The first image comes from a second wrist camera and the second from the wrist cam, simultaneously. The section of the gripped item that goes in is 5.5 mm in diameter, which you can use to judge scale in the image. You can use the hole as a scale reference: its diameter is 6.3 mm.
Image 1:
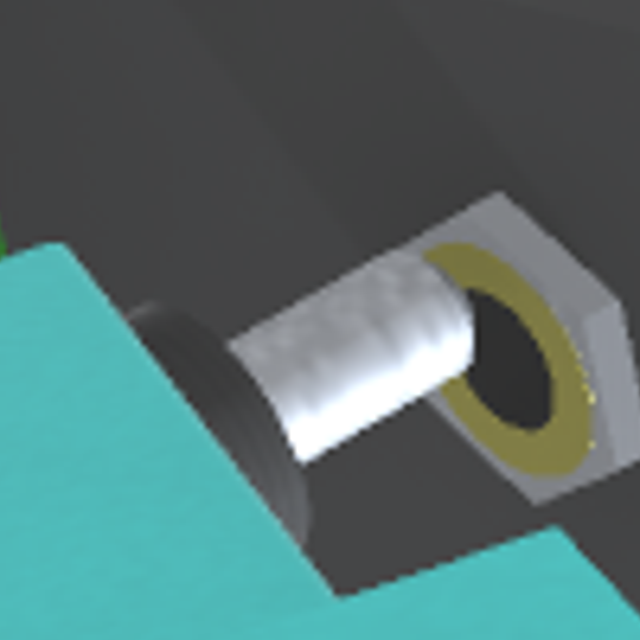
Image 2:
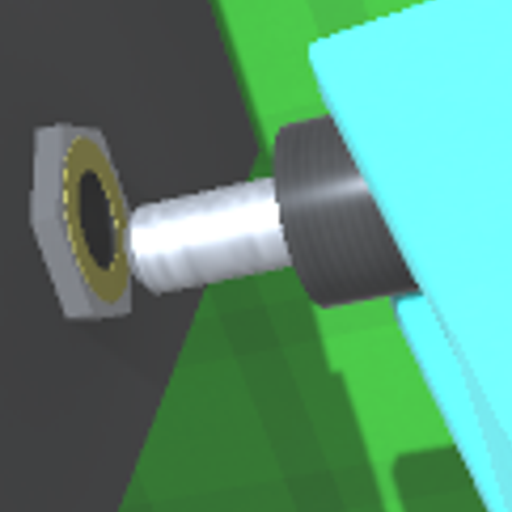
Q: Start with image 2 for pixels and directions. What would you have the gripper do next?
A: Move the gripped item 2 mm up in the image and 2 mm closer to the camera. Then push it straight in.

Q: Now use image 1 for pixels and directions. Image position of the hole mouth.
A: [500, 360]

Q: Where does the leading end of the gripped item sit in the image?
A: [440, 302]

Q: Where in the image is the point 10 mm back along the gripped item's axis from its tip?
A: [233, 421]

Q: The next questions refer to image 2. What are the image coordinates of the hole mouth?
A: [97, 220]

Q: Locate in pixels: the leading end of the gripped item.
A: [137, 252]

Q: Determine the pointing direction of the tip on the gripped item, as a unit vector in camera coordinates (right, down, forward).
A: [-0.87, 0.21, 0.45]

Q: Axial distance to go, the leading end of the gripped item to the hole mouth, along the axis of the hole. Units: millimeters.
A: 1 mm

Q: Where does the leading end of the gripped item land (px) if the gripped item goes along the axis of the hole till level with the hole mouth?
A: [115, 256]

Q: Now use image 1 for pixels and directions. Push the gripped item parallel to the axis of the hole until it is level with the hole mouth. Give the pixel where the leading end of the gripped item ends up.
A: [469, 286]

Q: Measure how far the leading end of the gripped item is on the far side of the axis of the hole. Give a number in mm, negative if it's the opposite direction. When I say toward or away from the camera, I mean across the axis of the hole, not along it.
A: -1

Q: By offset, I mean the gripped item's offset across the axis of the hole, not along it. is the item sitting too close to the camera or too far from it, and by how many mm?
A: too close to the camera, 1 mm
